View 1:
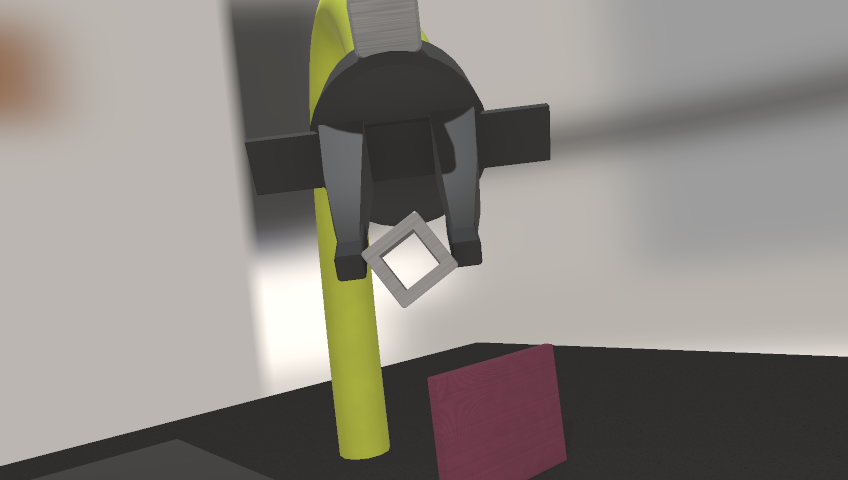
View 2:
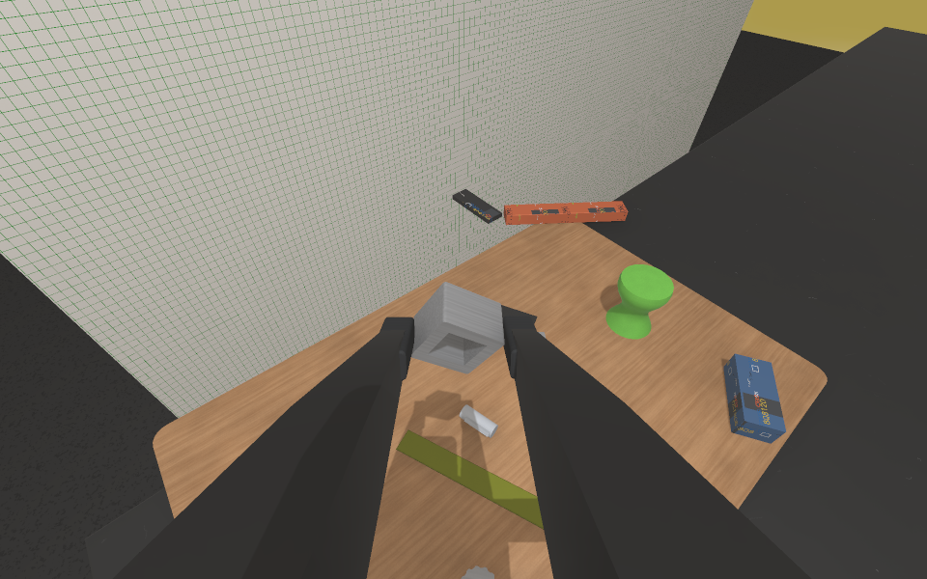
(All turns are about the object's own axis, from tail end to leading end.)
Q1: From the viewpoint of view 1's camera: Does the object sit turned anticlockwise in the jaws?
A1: yes
